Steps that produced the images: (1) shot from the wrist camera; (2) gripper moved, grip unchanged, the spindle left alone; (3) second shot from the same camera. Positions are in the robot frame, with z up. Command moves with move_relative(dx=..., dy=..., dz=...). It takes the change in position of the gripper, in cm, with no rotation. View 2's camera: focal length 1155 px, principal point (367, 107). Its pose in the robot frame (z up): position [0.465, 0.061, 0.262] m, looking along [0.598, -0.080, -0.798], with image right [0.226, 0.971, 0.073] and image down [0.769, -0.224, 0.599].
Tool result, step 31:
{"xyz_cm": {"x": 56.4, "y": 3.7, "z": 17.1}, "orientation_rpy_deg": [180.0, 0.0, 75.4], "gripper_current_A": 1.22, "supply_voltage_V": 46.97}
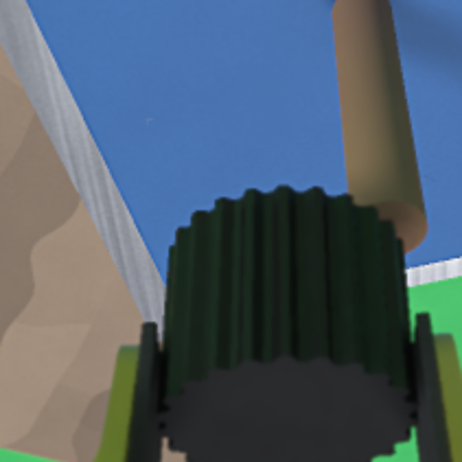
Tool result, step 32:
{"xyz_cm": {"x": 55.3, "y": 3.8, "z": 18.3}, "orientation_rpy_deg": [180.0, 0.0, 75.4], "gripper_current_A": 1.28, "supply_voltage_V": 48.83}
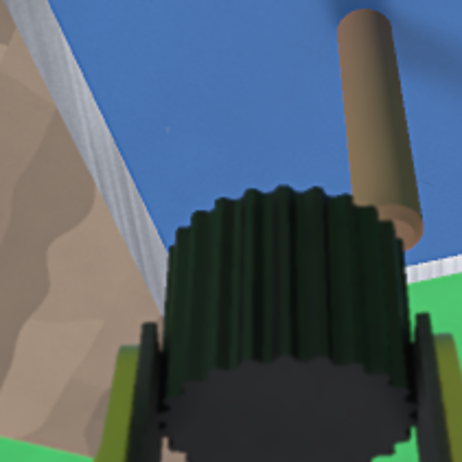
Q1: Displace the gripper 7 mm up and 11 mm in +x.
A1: move_relative(dx=1.1, dy=0.0, dz=0.7)
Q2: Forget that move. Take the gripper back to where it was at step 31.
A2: move_relative(dx=1.1, dy=-0.1, dz=-1.2)
